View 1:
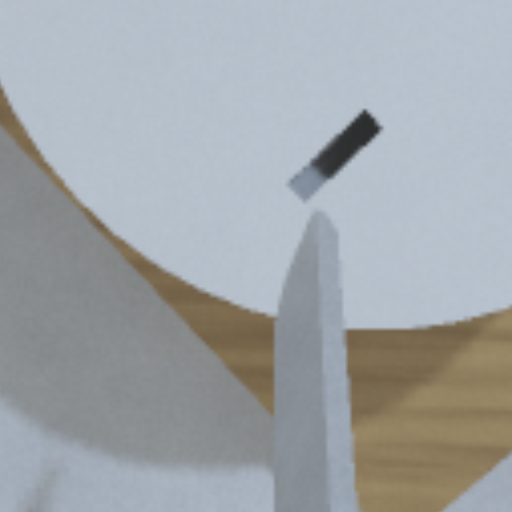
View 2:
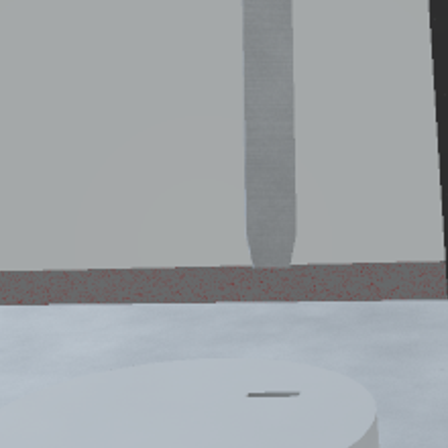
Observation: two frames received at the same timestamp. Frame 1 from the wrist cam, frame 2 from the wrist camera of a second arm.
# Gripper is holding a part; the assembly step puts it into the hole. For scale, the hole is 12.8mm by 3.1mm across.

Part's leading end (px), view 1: (304, 246)
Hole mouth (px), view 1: (334, 156)
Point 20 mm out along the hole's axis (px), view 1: (300, 186)
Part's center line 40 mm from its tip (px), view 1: (310, 447)
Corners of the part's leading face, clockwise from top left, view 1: (314, 207), (324, 211), (294, 283), (284, 280)
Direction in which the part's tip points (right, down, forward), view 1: [-0.03, -0.50, 0.87]
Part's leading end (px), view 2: (271, 267)
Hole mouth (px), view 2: (273, 394)
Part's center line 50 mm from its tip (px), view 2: (267, 59)
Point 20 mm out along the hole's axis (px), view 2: (265, 313)
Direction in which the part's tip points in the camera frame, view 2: [0.01, 1.00, -0.09]
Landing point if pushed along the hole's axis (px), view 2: (282, 388)
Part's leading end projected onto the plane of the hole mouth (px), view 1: (354, 193)
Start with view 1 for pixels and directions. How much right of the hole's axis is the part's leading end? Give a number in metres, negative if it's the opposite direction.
0.0024
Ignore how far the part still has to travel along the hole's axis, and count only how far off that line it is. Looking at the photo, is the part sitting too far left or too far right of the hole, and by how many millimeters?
Too far right, 2.4 mm
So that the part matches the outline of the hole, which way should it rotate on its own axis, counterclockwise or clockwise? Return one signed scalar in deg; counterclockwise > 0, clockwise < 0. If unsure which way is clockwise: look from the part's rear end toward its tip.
-23.8
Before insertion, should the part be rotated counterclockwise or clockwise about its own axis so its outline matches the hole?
Clockwise
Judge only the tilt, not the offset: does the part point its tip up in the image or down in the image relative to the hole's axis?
Up
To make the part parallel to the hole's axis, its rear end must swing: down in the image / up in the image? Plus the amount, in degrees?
Up, 12.5°
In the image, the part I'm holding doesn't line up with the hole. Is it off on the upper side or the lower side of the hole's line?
lower
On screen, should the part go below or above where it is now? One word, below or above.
above
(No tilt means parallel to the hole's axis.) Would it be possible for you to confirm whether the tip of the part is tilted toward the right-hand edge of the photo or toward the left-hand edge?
It is tilted toward the left-hand edge.
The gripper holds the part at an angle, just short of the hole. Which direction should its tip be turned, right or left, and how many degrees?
Right, 11.8 degrees
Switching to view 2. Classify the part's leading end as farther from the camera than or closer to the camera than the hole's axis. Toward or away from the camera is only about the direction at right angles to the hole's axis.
Farther
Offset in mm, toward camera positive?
-4.3 mm
